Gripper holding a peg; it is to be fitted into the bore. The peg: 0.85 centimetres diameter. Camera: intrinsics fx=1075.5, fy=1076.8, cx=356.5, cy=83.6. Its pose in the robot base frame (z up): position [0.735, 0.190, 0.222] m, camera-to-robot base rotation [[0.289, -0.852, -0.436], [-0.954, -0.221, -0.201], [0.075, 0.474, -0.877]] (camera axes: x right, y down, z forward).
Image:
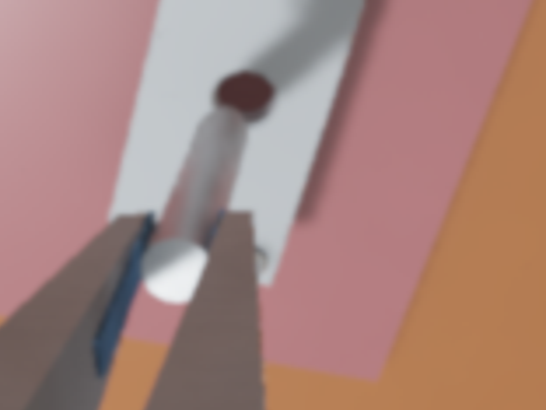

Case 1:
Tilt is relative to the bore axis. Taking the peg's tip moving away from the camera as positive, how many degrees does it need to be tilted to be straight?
-9°

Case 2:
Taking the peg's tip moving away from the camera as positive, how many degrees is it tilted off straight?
9°

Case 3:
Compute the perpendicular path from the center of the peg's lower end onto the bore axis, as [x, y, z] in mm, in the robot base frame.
[1.6, -2.6, 0.0]

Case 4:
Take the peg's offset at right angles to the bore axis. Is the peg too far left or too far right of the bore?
left

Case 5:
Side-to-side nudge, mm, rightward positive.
2.9 mm

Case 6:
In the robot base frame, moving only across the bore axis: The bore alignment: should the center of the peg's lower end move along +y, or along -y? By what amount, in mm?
-y, 2.6 mm

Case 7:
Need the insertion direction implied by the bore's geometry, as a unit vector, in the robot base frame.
[0.00, 0.00, -1.00]

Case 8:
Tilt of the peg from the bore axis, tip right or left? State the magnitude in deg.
Right, 6°

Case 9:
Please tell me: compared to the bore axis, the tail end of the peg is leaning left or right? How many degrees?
Left, 6°

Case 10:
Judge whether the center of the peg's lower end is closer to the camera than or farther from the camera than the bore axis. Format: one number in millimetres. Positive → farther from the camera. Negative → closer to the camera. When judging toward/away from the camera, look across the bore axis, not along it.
1.0

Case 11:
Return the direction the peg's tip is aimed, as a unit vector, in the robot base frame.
[-0.13, -0.13, -0.98]

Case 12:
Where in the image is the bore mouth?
x=244, y=99

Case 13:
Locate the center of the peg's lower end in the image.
x=226, y=122

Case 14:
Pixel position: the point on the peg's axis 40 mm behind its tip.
x=188, y=233

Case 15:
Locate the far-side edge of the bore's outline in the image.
x=243, y=126

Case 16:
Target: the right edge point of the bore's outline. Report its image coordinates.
x=276, y=101

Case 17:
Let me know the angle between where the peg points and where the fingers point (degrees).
0°

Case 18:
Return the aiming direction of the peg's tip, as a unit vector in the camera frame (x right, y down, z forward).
[0.01, -0.33, 0.94]

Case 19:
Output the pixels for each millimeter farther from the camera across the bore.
5.1

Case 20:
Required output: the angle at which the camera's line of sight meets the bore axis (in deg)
29°

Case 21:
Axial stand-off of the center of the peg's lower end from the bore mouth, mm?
6.1 mm

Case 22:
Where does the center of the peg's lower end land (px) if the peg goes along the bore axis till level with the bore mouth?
x=227, y=104
